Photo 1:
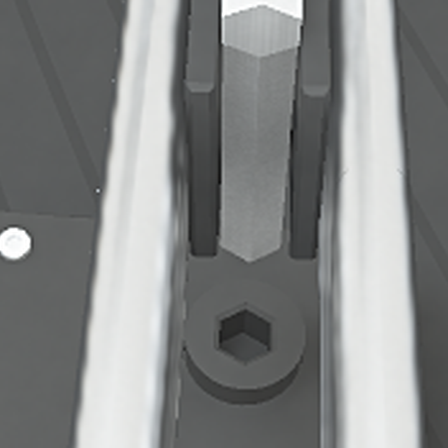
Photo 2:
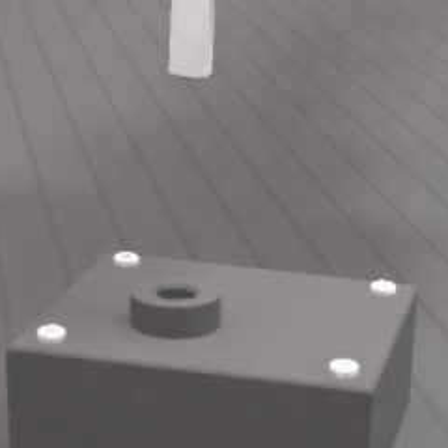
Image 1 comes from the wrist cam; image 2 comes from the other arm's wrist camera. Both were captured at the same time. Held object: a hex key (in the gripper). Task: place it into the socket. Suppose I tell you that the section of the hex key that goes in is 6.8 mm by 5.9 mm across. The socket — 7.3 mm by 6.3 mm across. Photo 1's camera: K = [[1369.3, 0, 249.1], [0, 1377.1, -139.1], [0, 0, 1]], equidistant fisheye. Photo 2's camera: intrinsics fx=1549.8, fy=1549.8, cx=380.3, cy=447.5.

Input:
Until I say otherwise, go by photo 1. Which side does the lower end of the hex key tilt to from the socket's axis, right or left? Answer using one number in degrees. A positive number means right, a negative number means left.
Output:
2

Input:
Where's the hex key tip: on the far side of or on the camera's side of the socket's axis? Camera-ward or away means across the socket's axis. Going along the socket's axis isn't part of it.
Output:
camera's side

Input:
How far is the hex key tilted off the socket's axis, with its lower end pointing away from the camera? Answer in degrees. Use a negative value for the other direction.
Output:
0

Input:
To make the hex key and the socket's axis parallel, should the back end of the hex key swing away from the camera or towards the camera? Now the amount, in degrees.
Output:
0 degrees
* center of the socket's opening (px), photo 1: [245, 333]
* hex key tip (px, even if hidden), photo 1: [250, 234]
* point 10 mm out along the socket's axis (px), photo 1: [249, 299]
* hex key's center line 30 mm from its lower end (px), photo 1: [259, 63]
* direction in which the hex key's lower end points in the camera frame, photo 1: [-0.02, 0.68, 0.73]
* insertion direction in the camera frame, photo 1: [-0.05, 0.68, 0.73]
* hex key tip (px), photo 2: [190, 75]
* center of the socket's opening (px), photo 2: [175, 291]
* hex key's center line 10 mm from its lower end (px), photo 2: [193, 9]
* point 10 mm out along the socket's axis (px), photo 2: [176, 232]
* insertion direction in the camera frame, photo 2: [-0.06, 0.90, 0.42]
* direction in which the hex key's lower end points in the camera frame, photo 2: [-0.09, 0.90, 0.43]
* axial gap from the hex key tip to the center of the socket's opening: 34 mm
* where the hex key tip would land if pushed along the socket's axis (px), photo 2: [188, 284]
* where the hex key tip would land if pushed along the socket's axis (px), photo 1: [235, 362]

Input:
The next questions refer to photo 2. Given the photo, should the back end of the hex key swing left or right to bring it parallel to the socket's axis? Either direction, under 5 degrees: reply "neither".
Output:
neither

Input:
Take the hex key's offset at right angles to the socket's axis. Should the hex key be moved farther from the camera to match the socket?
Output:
No

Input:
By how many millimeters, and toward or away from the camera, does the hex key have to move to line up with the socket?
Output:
4 mm toward the camera.
